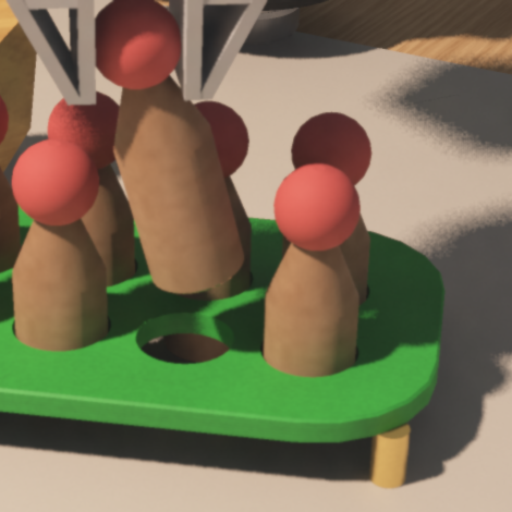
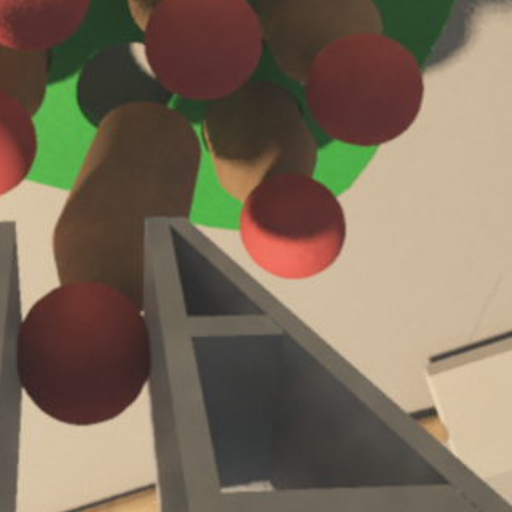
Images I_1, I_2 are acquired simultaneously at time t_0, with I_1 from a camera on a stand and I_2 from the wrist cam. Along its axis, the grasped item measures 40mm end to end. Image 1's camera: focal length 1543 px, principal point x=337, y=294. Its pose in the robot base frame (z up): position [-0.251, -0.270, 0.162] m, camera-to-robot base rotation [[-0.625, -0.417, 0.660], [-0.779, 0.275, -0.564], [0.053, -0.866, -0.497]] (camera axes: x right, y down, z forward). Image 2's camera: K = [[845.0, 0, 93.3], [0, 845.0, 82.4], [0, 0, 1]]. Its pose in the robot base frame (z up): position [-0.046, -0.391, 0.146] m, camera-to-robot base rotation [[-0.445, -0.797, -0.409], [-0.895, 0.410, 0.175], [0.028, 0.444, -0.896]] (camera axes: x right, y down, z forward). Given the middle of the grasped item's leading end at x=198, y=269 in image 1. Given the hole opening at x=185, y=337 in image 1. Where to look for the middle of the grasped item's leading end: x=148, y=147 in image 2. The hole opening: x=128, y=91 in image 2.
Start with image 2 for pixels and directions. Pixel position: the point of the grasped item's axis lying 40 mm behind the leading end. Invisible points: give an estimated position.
x=67, y=403

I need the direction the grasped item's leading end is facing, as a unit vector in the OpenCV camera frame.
[0.22, -0.44, 0.87]

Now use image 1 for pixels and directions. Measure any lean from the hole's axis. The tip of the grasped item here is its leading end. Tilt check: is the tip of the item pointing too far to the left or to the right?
right

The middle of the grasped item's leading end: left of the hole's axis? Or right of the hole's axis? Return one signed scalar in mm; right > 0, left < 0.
2

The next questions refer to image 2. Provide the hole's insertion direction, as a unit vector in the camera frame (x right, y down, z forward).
[-0.03, -0.44, 0.90]

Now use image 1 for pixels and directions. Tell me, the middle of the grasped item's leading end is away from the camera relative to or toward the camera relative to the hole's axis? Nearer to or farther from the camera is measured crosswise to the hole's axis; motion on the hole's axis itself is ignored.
Toward

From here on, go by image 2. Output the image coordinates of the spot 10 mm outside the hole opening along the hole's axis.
x=133, y=128

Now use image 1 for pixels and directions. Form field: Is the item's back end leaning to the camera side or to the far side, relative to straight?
The back end leans 2° to the camera side.

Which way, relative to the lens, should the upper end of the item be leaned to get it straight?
Away from the lens

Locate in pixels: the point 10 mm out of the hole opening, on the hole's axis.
x=185, y=276

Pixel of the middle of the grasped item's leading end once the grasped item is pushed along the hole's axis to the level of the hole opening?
x=198, y=342

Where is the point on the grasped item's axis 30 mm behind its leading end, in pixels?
x=144, y=73

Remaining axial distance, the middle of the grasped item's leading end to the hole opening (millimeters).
12 mm

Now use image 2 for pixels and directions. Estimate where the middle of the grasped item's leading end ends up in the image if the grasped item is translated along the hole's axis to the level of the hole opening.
x=140, y=101

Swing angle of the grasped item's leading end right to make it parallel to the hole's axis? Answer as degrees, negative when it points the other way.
-14

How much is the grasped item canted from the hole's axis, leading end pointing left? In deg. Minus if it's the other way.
-14
